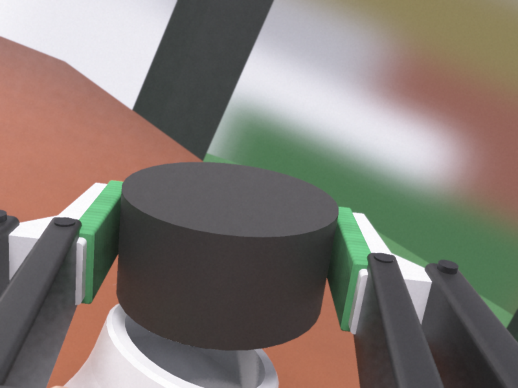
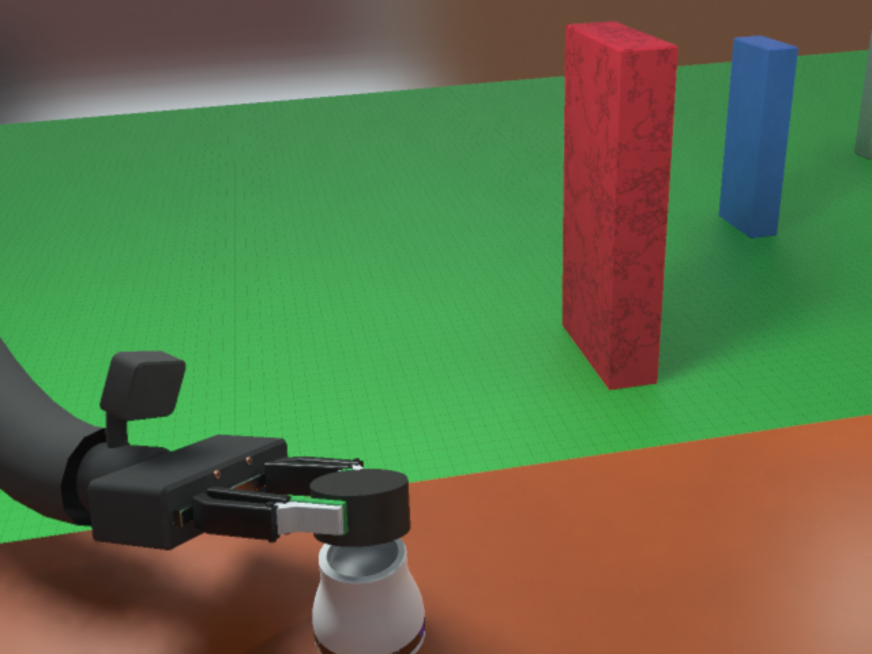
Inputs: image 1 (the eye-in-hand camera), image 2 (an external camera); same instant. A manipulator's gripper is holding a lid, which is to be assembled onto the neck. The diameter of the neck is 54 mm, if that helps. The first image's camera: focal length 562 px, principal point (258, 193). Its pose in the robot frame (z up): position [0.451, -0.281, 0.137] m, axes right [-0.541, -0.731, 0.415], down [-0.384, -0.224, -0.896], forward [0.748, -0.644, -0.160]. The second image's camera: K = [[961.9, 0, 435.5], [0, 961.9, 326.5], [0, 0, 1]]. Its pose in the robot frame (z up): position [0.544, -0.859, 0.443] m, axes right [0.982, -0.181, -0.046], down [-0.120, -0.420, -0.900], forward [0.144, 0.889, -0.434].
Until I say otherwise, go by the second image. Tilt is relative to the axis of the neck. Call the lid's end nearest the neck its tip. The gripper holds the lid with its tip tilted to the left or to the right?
The tip is tilted to the left.
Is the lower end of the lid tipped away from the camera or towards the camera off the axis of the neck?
Towards
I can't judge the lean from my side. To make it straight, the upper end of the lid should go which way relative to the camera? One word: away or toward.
toward
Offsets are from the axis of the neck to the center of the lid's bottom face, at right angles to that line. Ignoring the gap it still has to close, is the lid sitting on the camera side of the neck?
Yes
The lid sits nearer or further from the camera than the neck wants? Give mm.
Nearer, 0.6 mm.
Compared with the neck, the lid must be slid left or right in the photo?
Left
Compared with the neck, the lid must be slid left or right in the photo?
Left
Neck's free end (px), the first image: (196, 343)
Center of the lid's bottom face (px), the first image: (220, 291)
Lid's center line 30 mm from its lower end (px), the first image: (231, 194)
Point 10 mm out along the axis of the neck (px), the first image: (210, 314)
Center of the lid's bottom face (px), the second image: (362, 530)
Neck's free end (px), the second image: (362, 552)
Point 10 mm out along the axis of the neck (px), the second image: (361, 539)
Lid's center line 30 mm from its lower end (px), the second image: (359, 482)
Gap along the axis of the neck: 17.2 mm
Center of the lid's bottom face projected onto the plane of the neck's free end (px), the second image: (364, 553)
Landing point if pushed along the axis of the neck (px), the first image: (196, 341)
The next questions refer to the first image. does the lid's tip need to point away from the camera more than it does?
no
